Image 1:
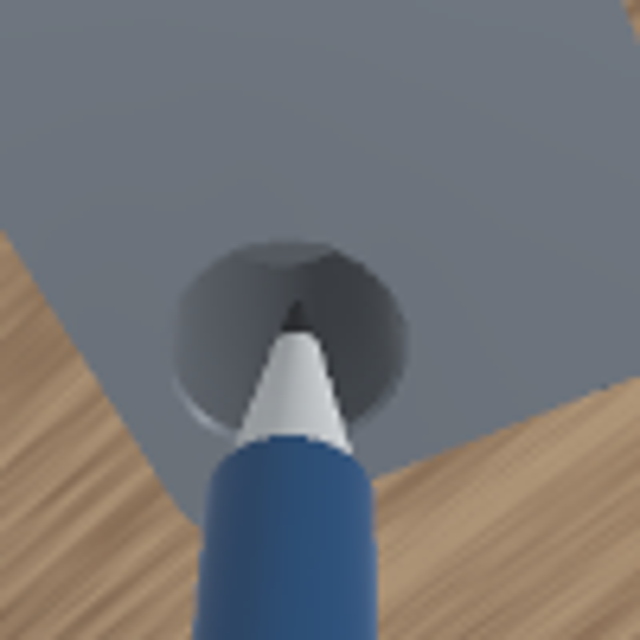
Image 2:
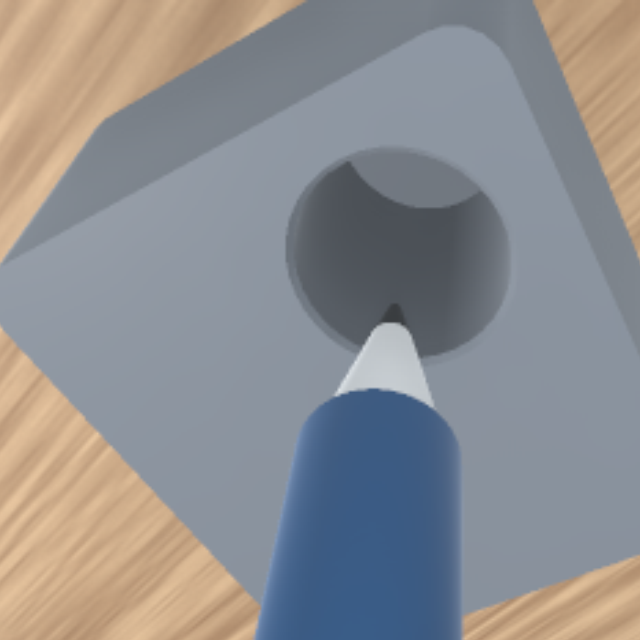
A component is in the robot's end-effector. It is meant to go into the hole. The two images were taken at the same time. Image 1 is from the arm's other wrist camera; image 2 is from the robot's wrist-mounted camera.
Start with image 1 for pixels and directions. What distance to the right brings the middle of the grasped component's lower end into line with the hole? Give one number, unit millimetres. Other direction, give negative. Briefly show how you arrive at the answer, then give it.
Leading end at (298, 306), hole at (285, 349)
Gap along the axis ≈ 0.2 mm
Pushed straight in, it lands at (298, 305)
Its miss has a component of 13.6 px to the right
Scale that way ≈ 10.73 px/mm
Offset = 13.6 / 10.73 = 1.3 mm
So: -1.3

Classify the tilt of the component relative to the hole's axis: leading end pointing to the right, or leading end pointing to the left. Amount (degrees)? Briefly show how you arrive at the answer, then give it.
Leading end at (298, 306)
30 mm back along its center line: (289, 513)
If it were straight, that would be at (303, 493)
The difference has a component of 14.7 px to the left
At about 12.61 px/mm, that's 14.7 / 12.61 = 1.2 mm
Its rear end leans asin(1.2 / 30) = 2° that way, so its leading end points to the right
So: 2 deg right

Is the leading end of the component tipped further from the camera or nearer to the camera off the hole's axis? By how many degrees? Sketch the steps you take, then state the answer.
If it were straight, the component would be seen about 29° from end-on
It's seen about 33° from end-on
Its rear end leans 33 - 29 = 4° further from the camera, so its leading end points nearer to the camera
So: 4 deg nearer

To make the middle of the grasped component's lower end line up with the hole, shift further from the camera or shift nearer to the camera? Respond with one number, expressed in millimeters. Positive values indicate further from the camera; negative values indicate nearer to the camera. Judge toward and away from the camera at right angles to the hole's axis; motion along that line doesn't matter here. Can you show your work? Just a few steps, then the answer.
Image 1: leading end at (298, 306), hole at (285, 349)
Image 2: leading end at (394, 309), hole at (402, 265)
Let g be the gap along the axis, d the offset away from image 1's camera, and s the offset to the right in image 1
s ≈ 1.3 mm
In image 1 it looks -3.9 mm out along the axis: 0.51 g + 0.86 d - 0.01 s = -3.9
In image 2 it looks 4.3 mm out along the axis: 0.46 g - 0.86 d + 0.21 s = 4.3
Solving: g = 0.1 mm, d = -4.6 mm
So: 4.6
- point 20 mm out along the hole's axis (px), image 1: (287, 468)
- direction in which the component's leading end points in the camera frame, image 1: [0.02, -0.66, 0.75]
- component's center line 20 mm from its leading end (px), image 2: (384, 409)
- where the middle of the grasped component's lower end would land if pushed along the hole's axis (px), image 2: (394, 308)
